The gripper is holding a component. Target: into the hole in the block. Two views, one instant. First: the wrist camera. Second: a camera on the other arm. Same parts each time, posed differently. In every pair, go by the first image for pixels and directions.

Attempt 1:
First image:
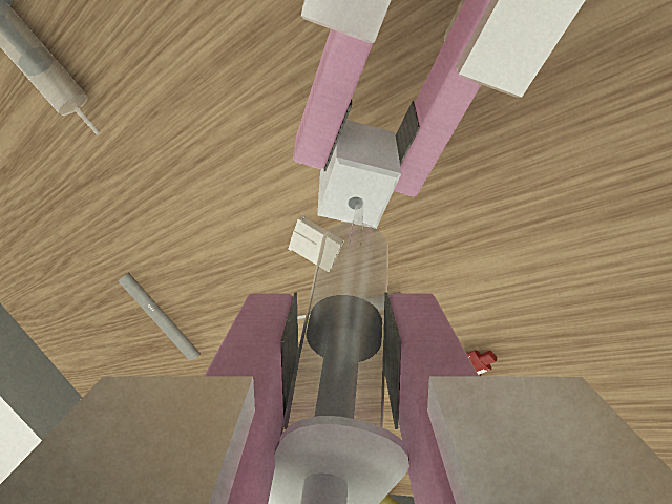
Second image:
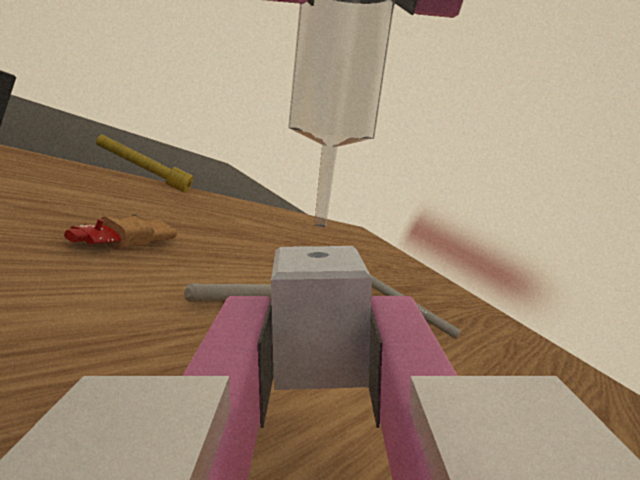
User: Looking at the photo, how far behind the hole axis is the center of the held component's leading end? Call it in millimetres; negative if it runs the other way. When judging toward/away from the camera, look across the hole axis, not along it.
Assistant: -5
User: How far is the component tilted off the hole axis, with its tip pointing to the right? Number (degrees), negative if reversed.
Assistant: 5

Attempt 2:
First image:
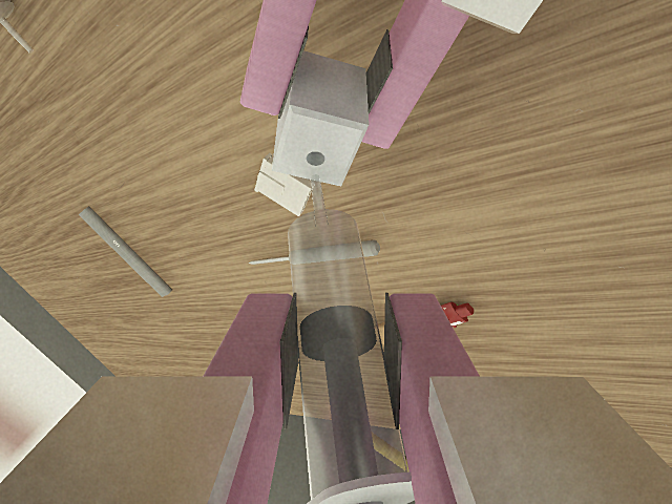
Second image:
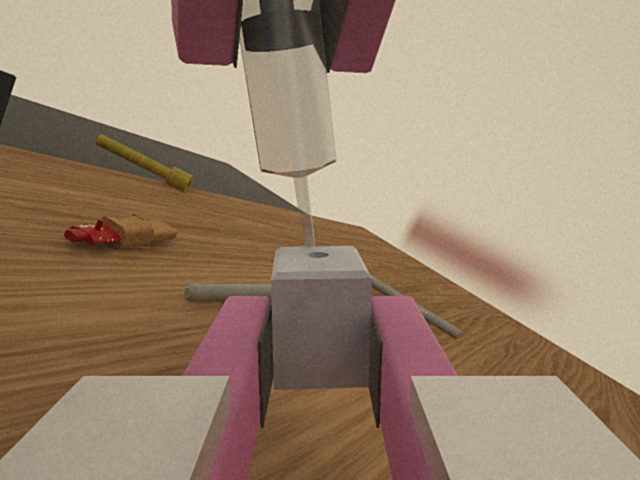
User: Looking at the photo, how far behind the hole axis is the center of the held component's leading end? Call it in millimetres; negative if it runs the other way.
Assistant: 8
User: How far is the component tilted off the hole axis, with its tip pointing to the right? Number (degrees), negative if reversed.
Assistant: -8

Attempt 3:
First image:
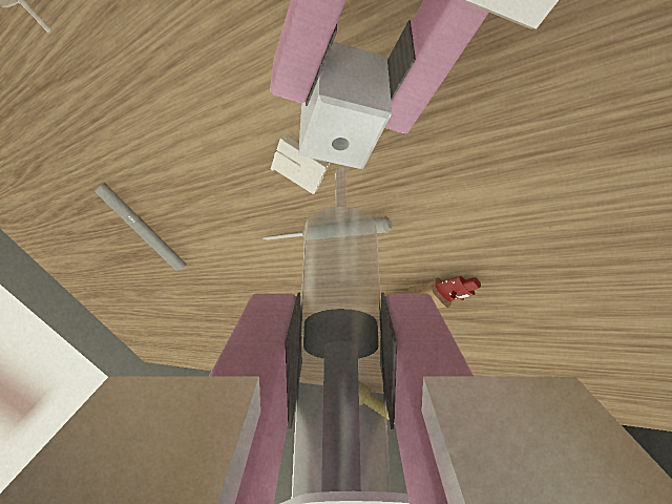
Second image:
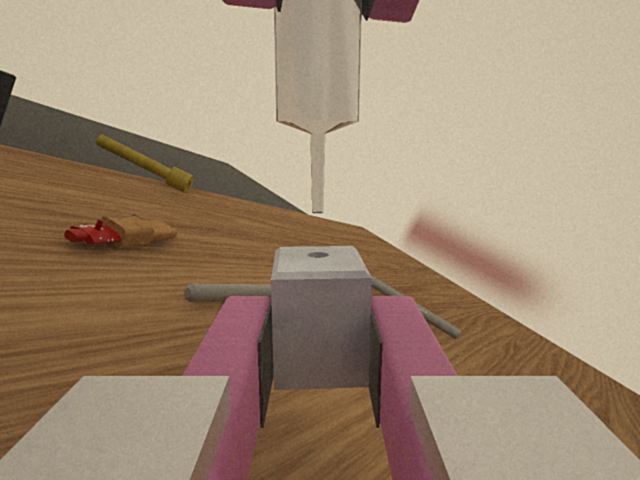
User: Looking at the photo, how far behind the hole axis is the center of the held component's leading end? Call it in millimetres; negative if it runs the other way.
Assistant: 0
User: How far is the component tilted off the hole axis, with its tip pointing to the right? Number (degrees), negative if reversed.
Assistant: 0

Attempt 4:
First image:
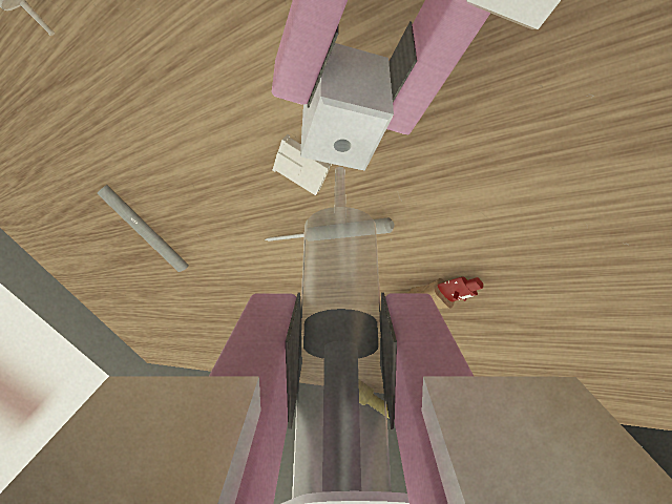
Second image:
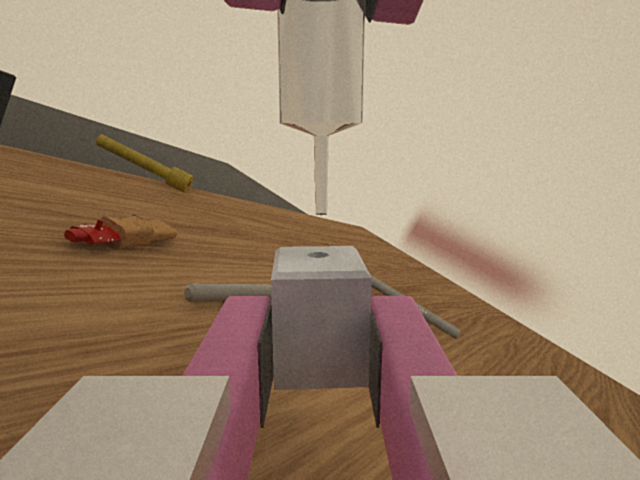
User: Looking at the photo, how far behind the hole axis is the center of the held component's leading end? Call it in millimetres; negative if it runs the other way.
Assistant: 0
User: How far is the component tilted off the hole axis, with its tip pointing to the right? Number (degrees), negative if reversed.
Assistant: 0

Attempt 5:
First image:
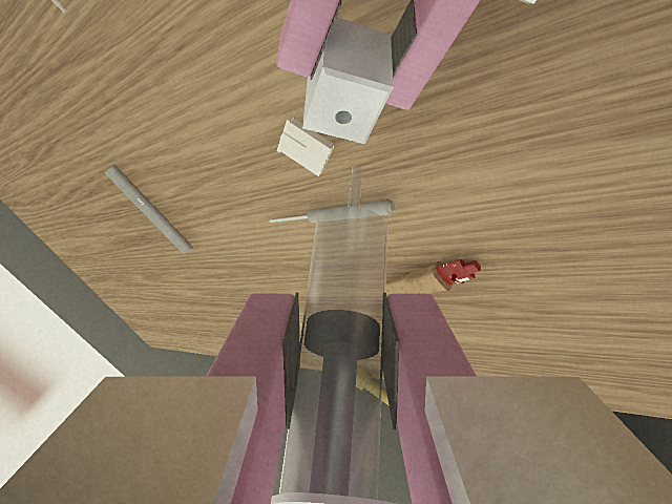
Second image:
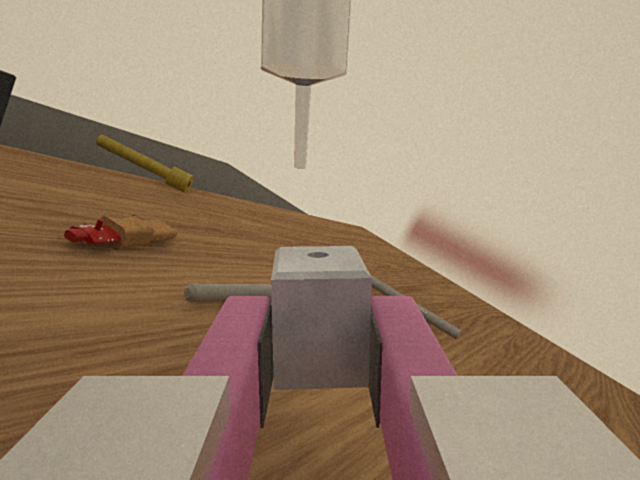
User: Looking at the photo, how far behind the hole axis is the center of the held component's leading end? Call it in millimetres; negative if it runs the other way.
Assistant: 0
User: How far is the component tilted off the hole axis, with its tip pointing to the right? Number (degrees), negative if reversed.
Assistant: 3
